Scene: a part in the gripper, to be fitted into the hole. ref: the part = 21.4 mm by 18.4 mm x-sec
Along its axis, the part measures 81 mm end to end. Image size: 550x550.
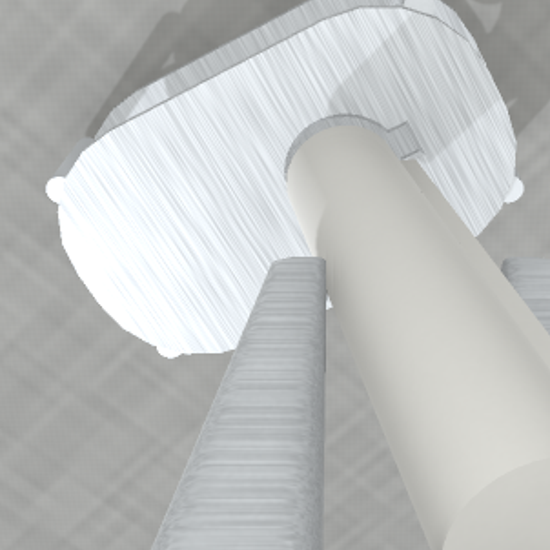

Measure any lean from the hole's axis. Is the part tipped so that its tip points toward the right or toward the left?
Its tip points toward the left.

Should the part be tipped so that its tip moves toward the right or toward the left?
Its tip should move toward the right.
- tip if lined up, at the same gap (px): (345, 184)

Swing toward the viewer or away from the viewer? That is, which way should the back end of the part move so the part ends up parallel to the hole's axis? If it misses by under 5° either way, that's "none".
none

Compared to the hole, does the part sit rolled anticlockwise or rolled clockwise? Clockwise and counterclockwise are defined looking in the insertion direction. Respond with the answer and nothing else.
clockwise

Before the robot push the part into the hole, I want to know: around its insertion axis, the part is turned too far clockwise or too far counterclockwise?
Too far clockwise
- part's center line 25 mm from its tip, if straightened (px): (341, 249)
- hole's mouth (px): (345, 172)

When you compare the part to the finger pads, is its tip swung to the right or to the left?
left
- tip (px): (342, 179)

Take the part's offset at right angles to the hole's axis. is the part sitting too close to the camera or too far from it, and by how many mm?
too close to the camera, 1.0 mm
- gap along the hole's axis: 5.3 mm
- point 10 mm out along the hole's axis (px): (345, 196)
